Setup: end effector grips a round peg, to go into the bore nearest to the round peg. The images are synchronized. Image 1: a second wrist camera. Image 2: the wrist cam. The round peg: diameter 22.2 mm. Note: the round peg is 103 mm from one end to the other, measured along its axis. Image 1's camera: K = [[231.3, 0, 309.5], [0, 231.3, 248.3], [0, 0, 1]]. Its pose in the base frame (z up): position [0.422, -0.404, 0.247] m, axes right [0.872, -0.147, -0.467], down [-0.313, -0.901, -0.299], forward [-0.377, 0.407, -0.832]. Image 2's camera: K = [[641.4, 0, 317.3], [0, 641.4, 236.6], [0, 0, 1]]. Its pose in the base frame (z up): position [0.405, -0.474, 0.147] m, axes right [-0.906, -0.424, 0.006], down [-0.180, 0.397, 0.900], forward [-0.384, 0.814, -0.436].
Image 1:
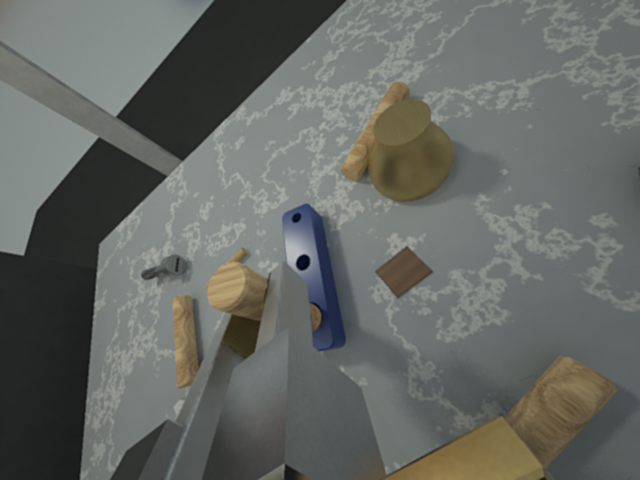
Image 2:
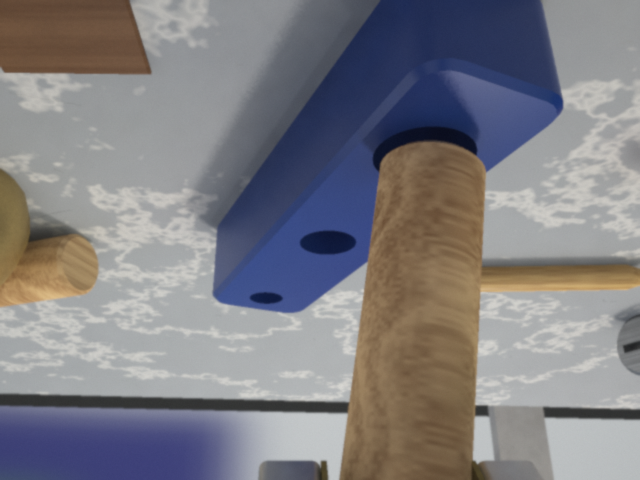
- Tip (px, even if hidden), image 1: [308, 318]
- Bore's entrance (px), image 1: [310, 316]
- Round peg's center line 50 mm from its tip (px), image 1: [280, 307]
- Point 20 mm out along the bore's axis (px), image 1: [298, 314]
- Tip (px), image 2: [432, 167]
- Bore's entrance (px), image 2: [424, 157]
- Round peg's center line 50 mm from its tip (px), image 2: [411, 401]
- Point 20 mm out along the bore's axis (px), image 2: [432, 239]
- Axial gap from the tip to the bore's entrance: 4 mm
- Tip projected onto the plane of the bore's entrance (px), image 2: [431, 153]
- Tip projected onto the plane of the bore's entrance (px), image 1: [310, 318]

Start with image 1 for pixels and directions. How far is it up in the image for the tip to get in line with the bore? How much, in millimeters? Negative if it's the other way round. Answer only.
2

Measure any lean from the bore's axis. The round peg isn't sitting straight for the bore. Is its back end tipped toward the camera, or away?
Toward

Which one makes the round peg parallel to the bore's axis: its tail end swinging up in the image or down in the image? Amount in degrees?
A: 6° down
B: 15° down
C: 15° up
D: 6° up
A

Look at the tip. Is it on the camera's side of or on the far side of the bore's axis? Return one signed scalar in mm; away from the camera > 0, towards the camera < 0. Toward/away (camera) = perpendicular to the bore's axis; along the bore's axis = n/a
0

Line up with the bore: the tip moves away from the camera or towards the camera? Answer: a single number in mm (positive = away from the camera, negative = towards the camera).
0

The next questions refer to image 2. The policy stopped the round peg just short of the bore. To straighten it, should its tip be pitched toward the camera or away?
Its tip should be pitched toward the camera.
